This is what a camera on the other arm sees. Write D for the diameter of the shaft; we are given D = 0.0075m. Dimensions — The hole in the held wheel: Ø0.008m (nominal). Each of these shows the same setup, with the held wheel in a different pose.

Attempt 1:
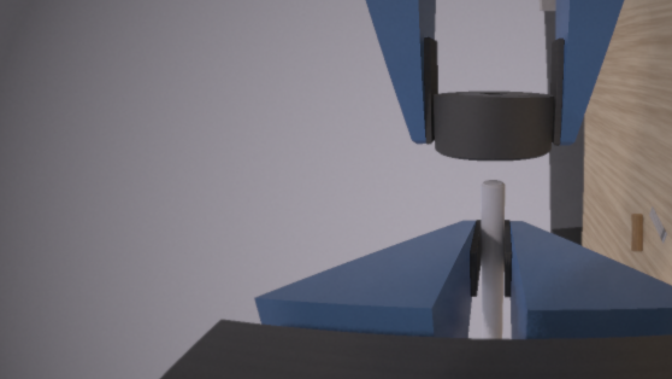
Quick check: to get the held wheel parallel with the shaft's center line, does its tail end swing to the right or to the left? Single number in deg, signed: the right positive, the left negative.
0
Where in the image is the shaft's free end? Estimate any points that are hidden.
[492, 182]

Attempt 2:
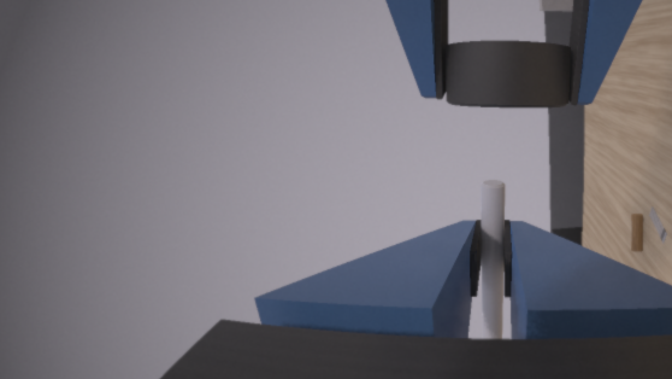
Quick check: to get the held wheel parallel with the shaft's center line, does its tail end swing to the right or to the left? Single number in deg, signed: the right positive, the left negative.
0
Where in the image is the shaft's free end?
[492, 182]

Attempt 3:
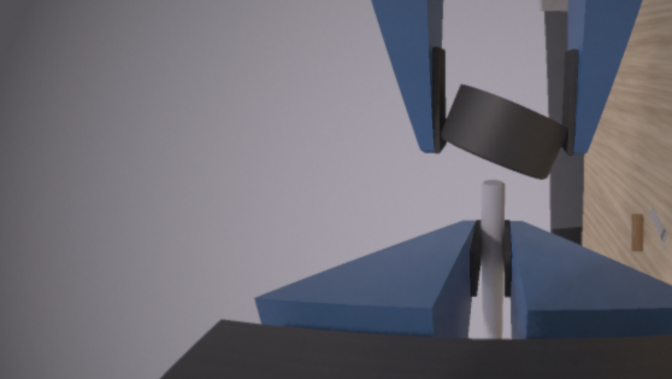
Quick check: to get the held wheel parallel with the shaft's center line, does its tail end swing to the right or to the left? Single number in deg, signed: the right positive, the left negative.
-22
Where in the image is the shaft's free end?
[492, 182]

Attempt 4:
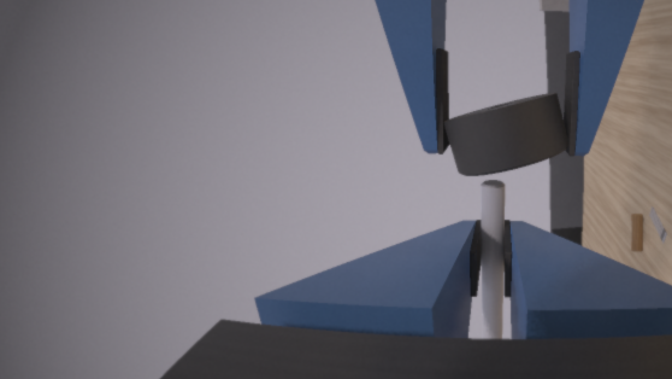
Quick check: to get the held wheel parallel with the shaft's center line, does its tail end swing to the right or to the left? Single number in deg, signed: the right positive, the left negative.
15
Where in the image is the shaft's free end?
[492, 182]

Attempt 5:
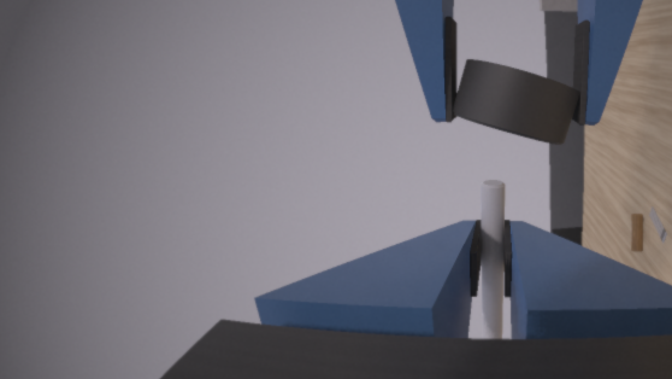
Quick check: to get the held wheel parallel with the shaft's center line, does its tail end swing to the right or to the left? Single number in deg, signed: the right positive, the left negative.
-15
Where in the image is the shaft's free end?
[492, 182]

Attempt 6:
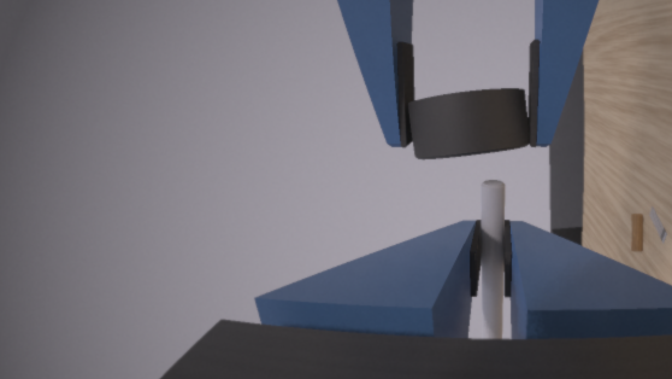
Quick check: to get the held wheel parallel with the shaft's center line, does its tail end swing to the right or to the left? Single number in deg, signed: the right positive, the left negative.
6
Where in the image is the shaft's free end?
[492, 182]

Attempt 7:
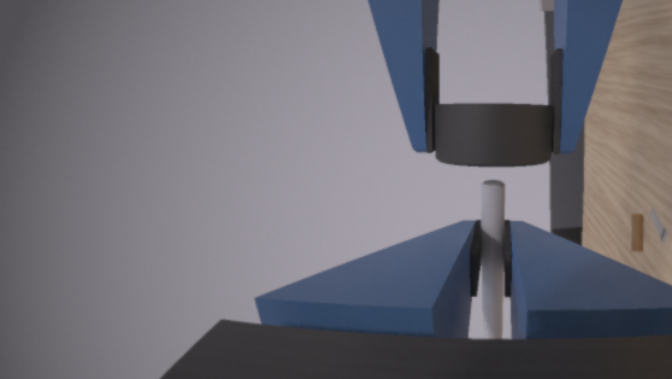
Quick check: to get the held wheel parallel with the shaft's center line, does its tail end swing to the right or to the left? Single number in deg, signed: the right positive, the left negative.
0
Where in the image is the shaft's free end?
[492, 182]

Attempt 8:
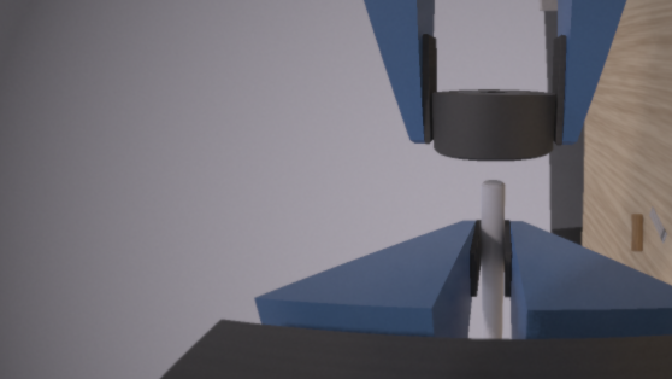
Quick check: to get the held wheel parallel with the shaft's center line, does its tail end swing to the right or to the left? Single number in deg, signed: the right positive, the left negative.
0
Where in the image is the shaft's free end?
[492, 182]
